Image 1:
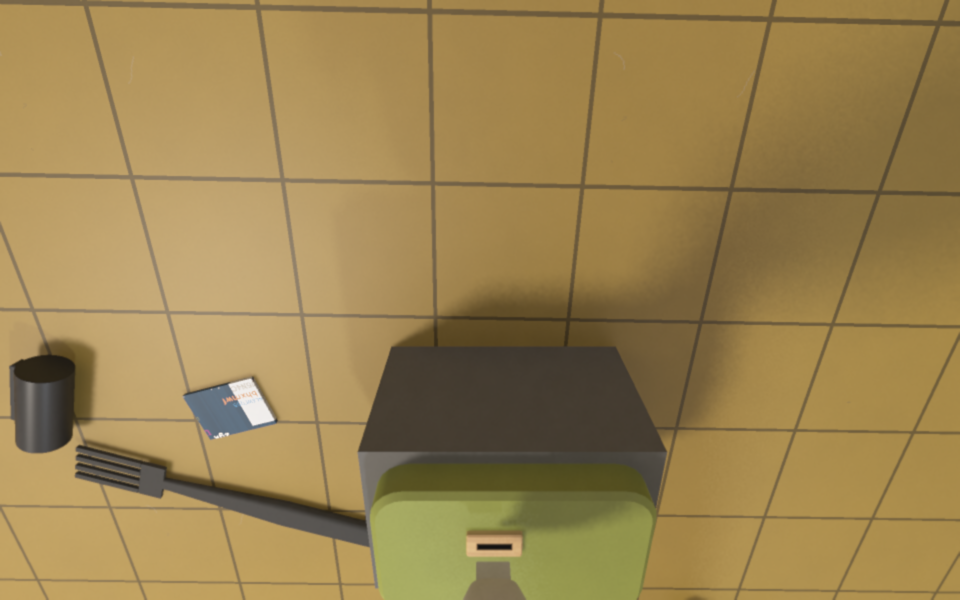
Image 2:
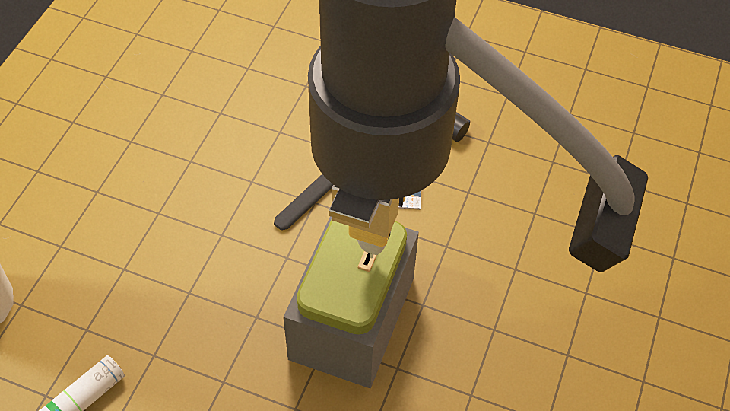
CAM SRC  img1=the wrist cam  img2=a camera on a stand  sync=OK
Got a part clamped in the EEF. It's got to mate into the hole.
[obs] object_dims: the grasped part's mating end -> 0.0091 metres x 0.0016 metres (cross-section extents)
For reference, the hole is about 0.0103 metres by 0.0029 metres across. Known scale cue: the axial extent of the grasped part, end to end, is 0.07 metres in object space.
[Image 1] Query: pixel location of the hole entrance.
[494, 547]

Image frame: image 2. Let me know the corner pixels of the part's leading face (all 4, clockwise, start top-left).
[374, 247], [376, 247], [372, 258], [369, 257]

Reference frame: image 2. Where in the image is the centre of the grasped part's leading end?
[373, 252]

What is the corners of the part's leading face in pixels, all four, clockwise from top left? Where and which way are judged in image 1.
[476, 561], [508, 561], [508, 565], [476, 565]

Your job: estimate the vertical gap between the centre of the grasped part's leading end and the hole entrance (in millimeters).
8 mm

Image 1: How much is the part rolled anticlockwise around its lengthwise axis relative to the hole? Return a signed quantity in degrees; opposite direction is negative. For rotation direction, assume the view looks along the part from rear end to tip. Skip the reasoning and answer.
0

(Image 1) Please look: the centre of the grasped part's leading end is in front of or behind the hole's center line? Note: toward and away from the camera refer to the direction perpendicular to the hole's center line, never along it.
in front

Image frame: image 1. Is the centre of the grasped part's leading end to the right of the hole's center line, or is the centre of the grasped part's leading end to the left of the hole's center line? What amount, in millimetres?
left, 1 mm

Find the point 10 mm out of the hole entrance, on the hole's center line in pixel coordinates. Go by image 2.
[368, 250]

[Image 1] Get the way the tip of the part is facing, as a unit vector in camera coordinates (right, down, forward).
[0.00, -0.42, 0.91]

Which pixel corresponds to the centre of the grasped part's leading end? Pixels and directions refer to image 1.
[492, 563]

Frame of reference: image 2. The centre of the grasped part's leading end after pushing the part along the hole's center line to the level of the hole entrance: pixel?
[372, 259]

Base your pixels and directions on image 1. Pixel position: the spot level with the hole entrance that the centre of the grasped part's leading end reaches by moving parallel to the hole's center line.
[492, 539]

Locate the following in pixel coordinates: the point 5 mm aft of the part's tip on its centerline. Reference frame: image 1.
[493, 580]

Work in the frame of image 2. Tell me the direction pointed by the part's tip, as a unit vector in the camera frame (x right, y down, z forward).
[-0.01, 0.57, 0.82]

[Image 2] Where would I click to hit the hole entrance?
[367, 258]

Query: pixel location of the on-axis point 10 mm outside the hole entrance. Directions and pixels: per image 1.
[495, 579]

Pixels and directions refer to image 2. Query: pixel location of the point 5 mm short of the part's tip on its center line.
[373, 248]
